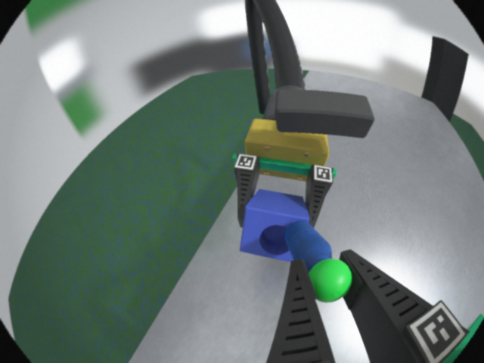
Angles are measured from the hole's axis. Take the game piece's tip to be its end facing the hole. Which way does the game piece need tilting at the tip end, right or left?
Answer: Right
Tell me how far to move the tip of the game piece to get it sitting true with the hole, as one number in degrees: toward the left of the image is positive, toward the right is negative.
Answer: -10.6°
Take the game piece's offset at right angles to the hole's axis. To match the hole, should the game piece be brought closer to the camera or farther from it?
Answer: Farther
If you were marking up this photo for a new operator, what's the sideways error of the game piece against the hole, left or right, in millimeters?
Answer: Right, 14.8 mm
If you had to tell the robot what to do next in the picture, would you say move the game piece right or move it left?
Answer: I'd say move it left.
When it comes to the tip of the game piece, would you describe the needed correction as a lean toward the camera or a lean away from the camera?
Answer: Toward
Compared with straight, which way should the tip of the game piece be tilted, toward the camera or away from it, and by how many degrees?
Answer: Toward the camera, 6.5°
